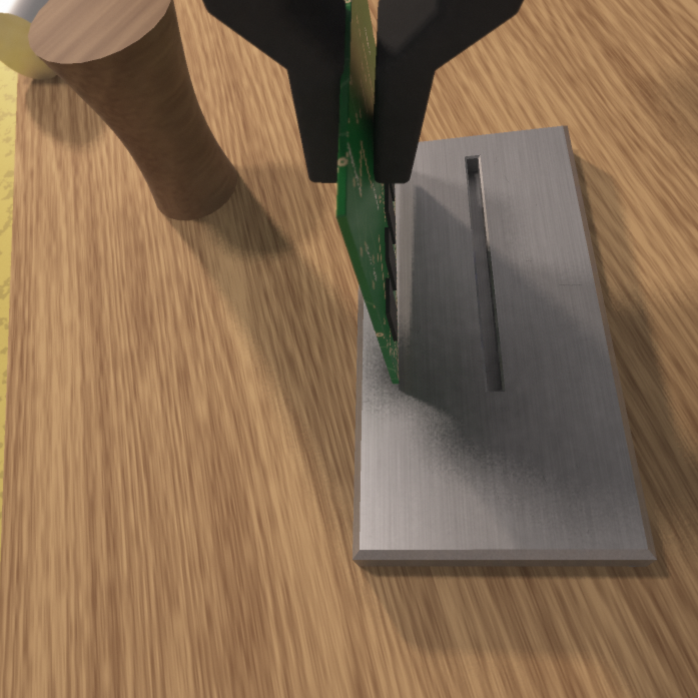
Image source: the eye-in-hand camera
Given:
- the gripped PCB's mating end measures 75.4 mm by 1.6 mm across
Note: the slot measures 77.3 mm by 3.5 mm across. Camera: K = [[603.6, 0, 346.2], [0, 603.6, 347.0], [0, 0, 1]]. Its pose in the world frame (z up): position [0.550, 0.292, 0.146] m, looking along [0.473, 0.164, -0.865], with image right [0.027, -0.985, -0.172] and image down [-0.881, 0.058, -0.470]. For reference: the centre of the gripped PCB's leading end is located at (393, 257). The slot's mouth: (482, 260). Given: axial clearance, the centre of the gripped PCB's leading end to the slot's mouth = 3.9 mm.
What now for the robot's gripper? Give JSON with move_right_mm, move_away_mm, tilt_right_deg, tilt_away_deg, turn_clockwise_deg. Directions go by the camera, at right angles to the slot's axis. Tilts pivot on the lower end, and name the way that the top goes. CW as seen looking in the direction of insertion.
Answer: {"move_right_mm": 23.9, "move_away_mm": -0.8, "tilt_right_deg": 1, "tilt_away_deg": 2, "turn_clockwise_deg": 0}

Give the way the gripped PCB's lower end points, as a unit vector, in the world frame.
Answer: [0.04, -0.02, -1.00]

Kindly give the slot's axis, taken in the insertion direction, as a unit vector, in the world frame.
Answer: [0.00, 0.00, -1.00]

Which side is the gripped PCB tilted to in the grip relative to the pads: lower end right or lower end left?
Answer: right

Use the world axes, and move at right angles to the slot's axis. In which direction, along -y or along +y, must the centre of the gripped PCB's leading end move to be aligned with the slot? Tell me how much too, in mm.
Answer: 23.9 mm -y

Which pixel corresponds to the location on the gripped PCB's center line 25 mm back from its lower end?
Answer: (380, 198)

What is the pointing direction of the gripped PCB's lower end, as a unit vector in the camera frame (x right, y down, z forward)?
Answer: [0.20, 0.43, 0.88]

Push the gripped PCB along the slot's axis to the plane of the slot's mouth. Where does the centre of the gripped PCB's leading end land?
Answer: (395, 265)

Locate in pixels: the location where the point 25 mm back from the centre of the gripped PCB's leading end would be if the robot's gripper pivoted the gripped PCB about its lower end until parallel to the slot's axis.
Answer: (382, 194)
